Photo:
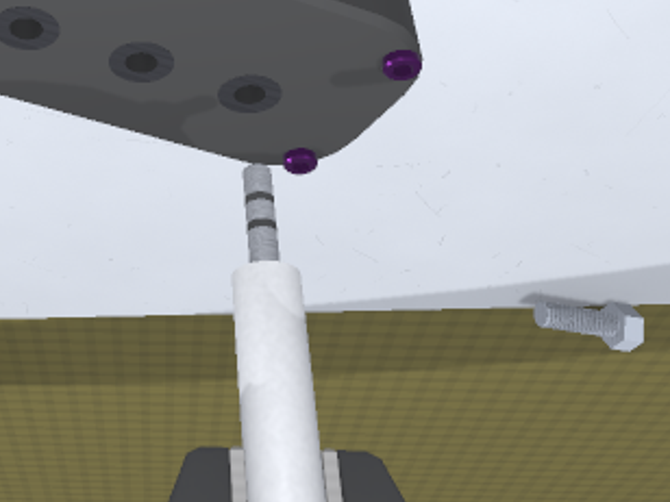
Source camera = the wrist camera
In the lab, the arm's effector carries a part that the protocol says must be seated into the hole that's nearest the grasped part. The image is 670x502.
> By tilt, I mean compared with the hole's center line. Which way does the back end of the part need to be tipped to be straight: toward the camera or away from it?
The back end needs to be tipped toward the camera.
